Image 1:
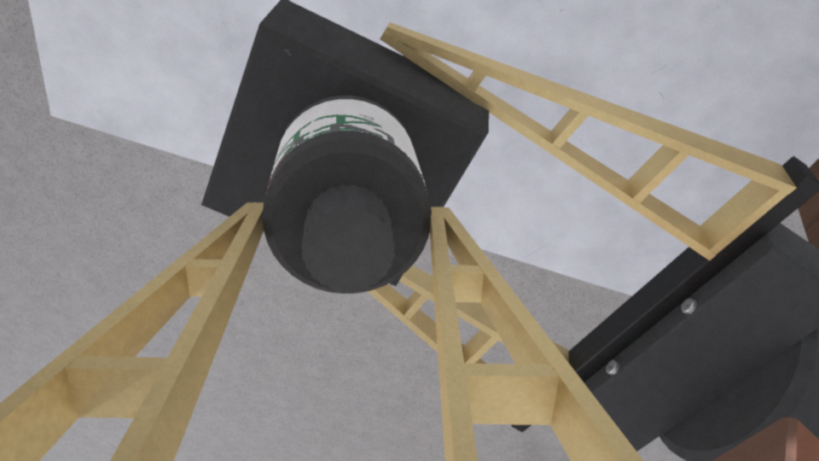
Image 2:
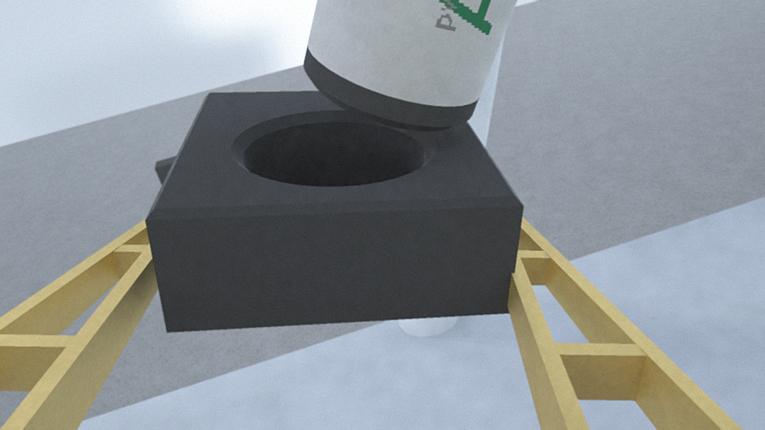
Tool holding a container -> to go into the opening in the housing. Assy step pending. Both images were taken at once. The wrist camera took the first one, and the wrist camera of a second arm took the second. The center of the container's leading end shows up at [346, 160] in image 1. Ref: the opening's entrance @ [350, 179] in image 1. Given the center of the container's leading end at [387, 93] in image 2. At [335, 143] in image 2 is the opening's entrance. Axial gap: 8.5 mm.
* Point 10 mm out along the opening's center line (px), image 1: [344, 199]
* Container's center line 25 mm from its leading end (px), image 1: [347, 196]
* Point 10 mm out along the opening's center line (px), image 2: [333, 92]
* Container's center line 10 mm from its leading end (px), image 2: [401, 44]
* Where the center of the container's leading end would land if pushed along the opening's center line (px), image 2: [386, 134]
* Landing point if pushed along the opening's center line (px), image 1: [352, 144]

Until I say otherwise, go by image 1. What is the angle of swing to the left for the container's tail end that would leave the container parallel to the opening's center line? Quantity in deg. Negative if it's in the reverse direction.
6.8

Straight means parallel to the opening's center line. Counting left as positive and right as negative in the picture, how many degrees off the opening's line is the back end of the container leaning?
-6.8°

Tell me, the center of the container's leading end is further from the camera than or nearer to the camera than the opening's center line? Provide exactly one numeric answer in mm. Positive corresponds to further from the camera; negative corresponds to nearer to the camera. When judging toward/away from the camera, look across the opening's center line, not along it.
-10.7

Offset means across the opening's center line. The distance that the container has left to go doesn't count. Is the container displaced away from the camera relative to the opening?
No

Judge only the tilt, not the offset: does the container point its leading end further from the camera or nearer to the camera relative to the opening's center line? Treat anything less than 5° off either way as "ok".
Further

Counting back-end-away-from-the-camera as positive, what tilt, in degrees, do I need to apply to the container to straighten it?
14.1 degrees

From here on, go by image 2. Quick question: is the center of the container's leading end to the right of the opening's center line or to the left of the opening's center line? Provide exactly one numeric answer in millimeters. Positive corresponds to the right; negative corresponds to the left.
10.2

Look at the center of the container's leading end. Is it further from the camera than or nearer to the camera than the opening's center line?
Further

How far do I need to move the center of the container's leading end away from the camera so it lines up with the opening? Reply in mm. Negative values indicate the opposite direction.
-4.4
